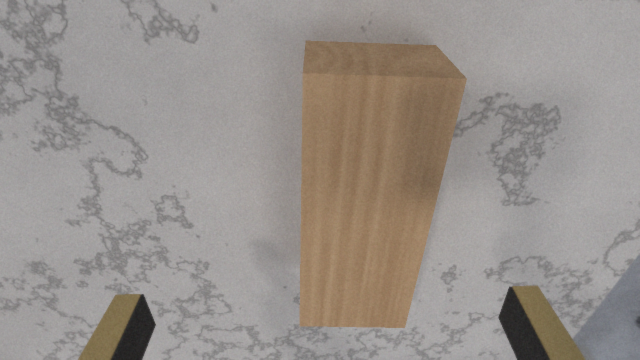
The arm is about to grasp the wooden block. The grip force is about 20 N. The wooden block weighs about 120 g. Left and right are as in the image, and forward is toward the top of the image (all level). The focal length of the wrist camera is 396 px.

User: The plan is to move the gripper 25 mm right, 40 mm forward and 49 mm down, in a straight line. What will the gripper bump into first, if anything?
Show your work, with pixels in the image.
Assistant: Path of the gripper's tip: [326, 306] to [399, 108]
Height above the table: 74 mm to 24 mm
Nothing is in the way.
Answer: Nothing

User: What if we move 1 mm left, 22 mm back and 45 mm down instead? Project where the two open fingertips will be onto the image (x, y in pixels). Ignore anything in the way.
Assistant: [198, 253] and [445, 248]

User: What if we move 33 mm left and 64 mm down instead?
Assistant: [124, 185] and [365, 179]

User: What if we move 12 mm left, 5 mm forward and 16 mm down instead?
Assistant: [126, 257] and [448, 250]

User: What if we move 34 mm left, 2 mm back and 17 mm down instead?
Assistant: [65, 272] and [377, 265]
